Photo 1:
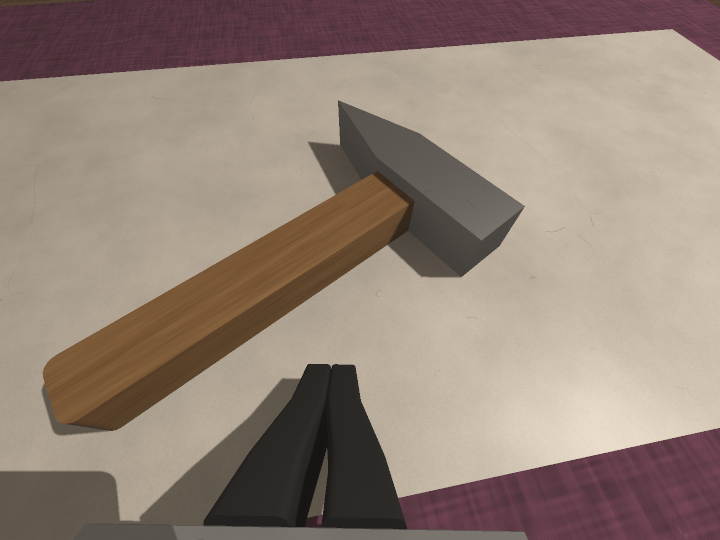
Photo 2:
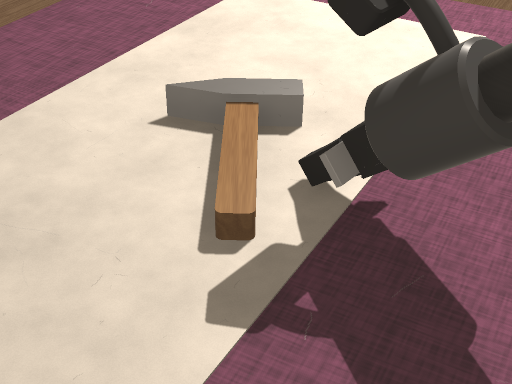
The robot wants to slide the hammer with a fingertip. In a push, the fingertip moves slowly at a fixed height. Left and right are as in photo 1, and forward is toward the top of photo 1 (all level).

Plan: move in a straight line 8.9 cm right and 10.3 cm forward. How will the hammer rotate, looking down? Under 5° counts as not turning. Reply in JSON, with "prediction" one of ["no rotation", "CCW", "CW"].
{"prediction": "CCW"}

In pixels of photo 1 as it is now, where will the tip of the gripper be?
(504, 192)
